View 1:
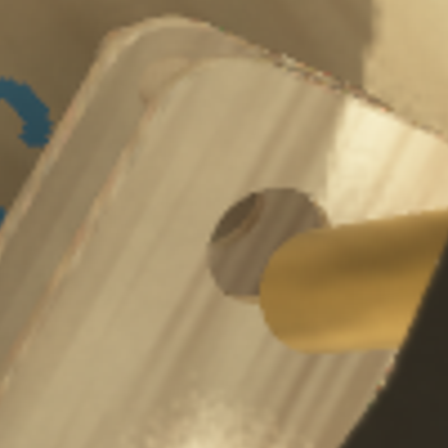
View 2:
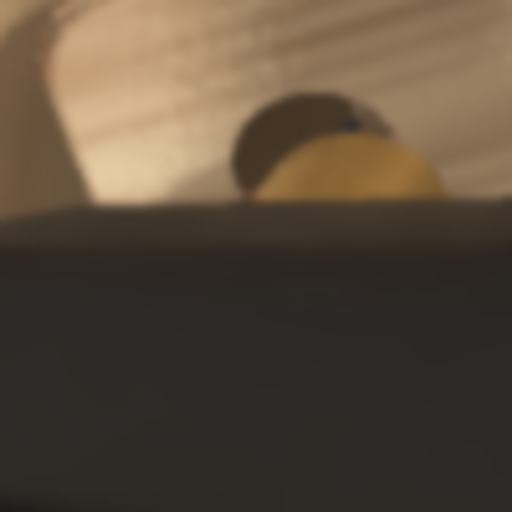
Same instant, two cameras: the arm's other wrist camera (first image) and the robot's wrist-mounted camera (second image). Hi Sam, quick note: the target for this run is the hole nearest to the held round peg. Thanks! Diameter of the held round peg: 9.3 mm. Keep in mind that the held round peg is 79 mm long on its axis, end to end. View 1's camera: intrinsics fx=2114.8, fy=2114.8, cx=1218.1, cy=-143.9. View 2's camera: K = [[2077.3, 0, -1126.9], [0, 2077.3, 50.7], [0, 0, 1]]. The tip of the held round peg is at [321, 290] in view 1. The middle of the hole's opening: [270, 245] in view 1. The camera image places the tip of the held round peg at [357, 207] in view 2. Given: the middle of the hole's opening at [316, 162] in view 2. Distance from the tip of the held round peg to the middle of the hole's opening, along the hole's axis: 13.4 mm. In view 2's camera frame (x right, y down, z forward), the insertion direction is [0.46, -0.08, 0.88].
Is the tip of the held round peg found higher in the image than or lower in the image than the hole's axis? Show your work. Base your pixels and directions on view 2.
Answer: Tip at [357, 207], hole at [316, 162]
Gap along the axis ≈ 13.4 mm
Pushed straight in, it lands at [322, 177]
Its miss has a component of 14.1 px toward the bottom of the picture
Scale that way ≈ 14.94 px/mm
Offset = 14.1 / 14.94 = 0.9 mm
Final answer: Lower
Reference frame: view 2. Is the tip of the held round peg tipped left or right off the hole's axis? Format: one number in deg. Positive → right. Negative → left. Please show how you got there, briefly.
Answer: Tip at [357, 207]
10 mm back along its center line: [323, 259]
If it were straight, that would be at [388, 233]
The difference has a component of 61.3 px left
At about 21.38 px/mm, that's 61.3 / 21.38 = 2.9 mm
Its tail end leans asin(2.9 / 10) = 17° that way, so its tip points right
Final answer: 17
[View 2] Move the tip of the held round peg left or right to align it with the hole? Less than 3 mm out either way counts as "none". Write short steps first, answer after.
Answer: Tip at [357, 207], hole at [316, 162]
Gap along the axis ≈ 13.4 mm
Pushed straight in, it lands at [322, 177]
Its miss has a component of 7.4 px right
Scale that way ≈ 18.19 px/mm
Offset = 7.4 / 18.19 = 0.4 mm
Final answer: none
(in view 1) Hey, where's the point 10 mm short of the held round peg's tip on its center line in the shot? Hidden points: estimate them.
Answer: [386, 283]
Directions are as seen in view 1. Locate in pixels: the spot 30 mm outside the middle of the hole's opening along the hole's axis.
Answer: [424, 364]
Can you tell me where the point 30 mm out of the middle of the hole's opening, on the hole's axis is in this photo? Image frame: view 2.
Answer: [403, 235]
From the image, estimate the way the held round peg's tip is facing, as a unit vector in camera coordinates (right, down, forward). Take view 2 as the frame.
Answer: [0.69, -0.25, 0.68]
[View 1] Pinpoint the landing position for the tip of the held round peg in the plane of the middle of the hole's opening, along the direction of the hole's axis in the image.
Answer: [258, 242]
